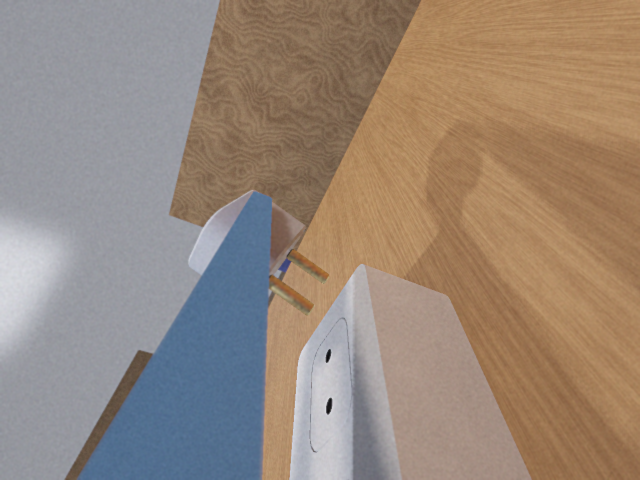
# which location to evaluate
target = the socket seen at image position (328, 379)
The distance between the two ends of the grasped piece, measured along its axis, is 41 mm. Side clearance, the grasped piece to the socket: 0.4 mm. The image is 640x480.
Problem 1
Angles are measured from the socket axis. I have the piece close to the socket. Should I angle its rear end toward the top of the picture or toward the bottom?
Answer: Bottom
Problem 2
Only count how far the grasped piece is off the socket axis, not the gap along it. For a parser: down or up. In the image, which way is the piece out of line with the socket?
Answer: up
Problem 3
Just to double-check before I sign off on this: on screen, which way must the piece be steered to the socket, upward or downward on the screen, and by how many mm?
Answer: Downward, 26 mm
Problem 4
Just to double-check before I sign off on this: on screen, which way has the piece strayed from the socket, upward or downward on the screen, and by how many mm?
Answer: Upward, 26 mm
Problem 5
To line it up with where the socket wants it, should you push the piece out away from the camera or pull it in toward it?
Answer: Push out
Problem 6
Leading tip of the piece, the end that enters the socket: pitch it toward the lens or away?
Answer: Away
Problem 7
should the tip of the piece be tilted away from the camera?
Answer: yes
